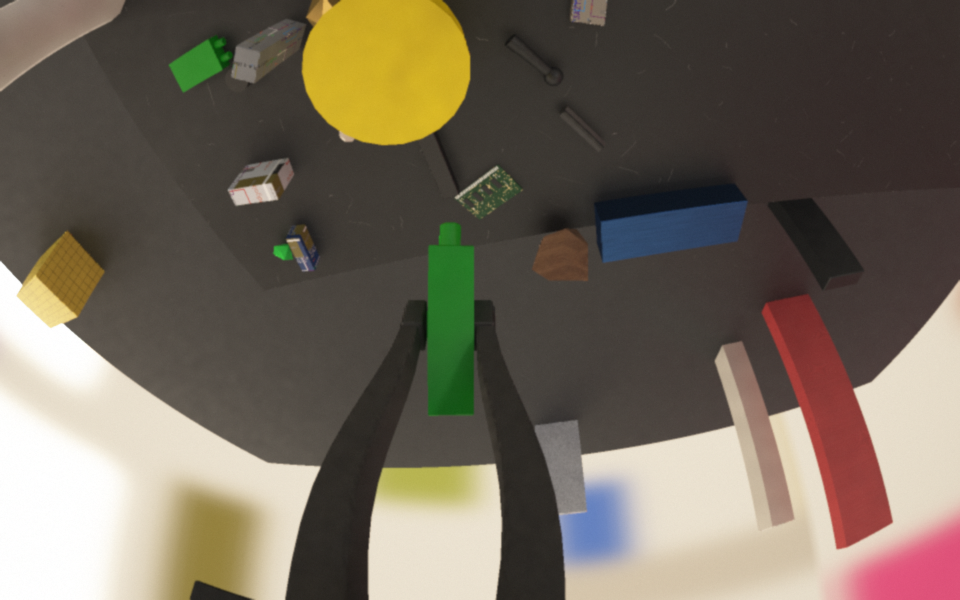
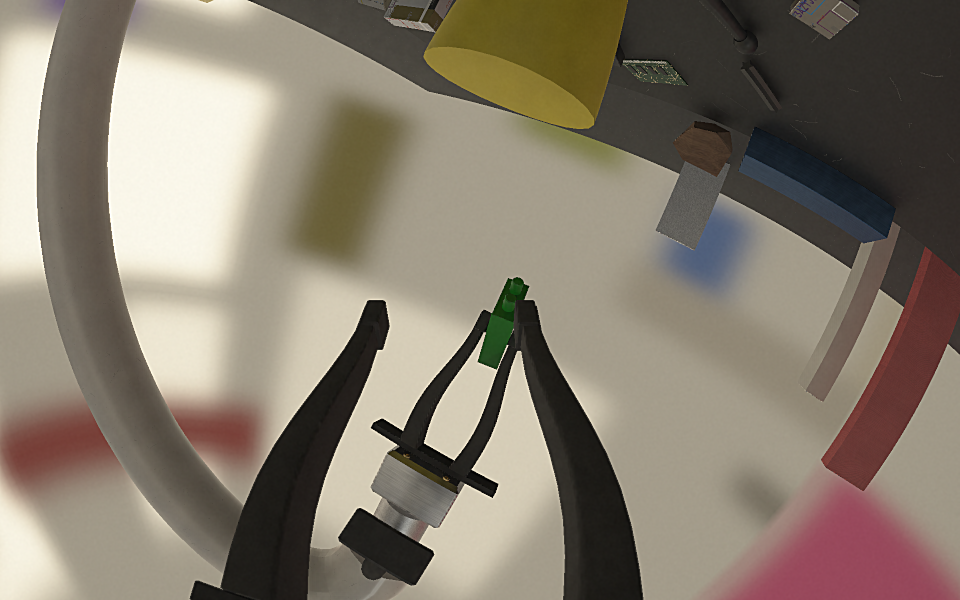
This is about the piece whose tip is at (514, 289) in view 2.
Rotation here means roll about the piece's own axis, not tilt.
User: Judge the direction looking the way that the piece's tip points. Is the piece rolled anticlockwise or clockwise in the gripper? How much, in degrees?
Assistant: Clockwise, 7 deg

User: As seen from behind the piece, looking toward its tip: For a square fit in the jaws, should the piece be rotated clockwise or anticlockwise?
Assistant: Anticlockwise

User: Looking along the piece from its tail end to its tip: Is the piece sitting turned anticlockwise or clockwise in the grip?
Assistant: Clockwise

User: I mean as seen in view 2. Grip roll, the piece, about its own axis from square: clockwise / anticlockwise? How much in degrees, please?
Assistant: Anticlockwise, 7 deg
